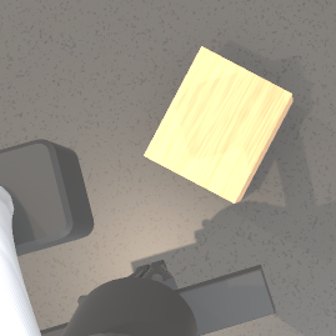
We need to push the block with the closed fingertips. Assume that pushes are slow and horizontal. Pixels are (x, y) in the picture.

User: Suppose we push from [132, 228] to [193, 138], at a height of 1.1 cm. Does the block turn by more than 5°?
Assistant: Yes
